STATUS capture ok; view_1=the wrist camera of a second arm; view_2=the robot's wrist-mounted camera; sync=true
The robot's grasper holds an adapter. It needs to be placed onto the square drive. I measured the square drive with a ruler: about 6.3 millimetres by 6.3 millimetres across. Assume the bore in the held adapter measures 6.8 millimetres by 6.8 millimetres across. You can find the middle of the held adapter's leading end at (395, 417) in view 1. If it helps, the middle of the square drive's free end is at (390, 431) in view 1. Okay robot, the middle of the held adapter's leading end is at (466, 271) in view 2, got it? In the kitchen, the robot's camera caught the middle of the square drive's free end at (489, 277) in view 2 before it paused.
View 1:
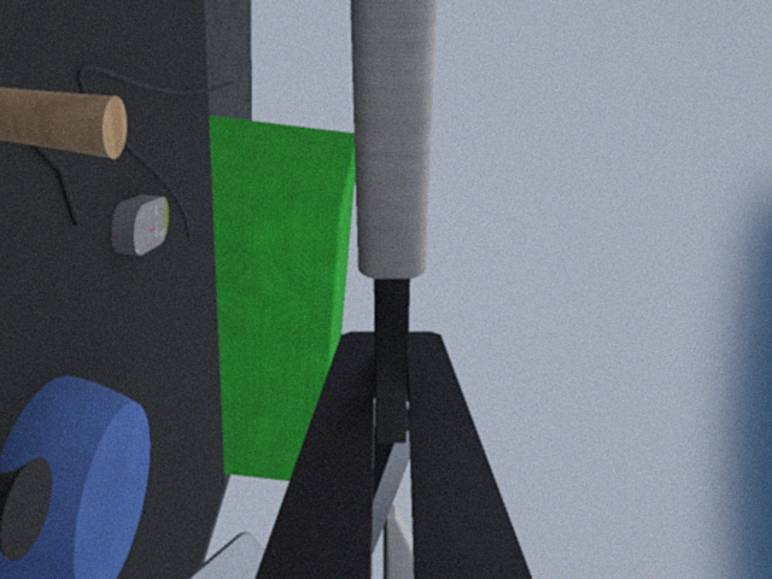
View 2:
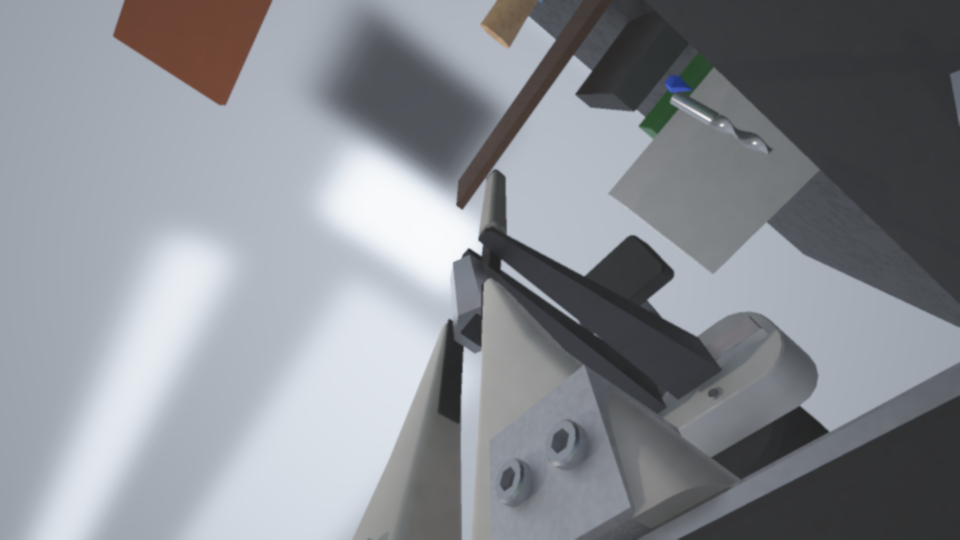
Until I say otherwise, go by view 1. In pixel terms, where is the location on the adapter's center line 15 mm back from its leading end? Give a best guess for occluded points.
(380, 460)

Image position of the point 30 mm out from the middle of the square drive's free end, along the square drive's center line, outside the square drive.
(390, 518)

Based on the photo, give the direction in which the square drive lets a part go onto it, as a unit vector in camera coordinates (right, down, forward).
[0.00, -0.81, -0.59]

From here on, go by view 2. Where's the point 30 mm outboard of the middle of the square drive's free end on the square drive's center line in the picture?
(487, 322)

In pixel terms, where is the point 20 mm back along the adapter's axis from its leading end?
(470, 290)

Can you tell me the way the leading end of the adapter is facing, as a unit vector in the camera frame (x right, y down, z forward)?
[-0.08, -0.28, 0.96]

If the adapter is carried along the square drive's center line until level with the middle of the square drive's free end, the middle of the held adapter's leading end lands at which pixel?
(467, 264)

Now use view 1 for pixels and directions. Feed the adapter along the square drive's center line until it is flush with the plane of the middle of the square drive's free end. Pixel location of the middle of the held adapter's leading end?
(395, 397)

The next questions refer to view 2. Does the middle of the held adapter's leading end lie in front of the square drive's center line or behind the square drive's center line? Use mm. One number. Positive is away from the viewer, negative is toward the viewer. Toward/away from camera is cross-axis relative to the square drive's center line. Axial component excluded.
-4.4

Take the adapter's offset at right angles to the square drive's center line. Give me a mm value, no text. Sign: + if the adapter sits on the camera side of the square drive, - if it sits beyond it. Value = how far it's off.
4.4

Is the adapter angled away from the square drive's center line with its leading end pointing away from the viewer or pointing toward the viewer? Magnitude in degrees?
11° away

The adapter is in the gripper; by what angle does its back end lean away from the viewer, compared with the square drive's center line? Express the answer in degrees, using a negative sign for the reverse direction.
-11

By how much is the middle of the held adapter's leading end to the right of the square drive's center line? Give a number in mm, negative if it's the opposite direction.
-8.8

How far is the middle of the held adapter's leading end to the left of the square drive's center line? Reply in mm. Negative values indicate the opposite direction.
8.8

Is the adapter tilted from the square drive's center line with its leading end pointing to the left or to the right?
Left

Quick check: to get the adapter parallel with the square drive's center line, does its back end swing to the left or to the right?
Left

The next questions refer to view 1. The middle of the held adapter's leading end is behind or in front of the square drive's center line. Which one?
Behind

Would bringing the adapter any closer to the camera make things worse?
No
